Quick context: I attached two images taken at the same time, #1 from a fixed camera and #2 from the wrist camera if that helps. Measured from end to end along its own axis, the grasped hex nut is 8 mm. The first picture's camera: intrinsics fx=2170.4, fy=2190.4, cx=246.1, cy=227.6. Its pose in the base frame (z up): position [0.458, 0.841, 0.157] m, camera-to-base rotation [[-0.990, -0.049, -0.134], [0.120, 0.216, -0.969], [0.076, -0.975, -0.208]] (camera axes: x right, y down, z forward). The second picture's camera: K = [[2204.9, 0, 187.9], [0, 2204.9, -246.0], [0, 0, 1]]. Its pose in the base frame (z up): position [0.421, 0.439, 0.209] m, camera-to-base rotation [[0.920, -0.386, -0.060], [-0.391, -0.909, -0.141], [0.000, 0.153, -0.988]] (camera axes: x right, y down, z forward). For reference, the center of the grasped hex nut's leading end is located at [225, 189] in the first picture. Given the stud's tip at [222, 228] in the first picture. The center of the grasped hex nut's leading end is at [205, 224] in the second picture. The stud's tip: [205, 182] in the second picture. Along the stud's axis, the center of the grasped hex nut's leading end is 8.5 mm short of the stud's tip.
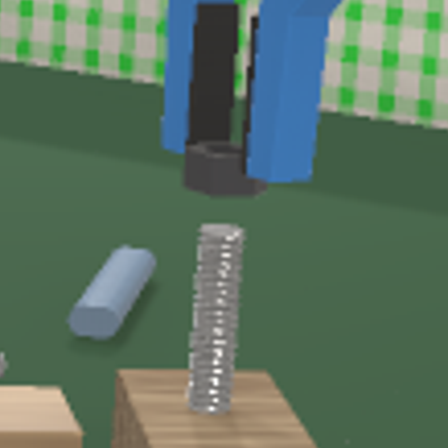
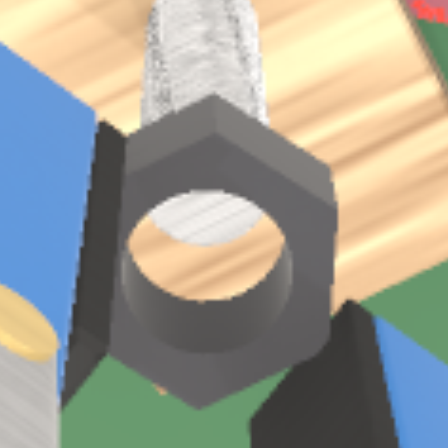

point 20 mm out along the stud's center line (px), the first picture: [229, 136]
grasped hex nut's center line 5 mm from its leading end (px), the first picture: [226, 166]
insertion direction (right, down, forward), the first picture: [-0.08, 0.98, 0.21]
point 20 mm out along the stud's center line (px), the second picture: [208, 294]
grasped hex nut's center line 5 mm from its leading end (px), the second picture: [206, 252]
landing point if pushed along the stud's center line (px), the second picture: [204, 180]
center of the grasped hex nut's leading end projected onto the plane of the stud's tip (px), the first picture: [222, 228]
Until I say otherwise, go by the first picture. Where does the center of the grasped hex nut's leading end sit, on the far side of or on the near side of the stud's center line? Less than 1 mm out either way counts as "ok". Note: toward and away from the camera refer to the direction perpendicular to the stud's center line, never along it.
ok
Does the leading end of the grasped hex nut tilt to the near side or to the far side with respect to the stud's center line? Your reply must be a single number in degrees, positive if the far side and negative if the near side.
0
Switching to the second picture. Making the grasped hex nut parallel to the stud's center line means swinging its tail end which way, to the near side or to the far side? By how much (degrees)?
0°
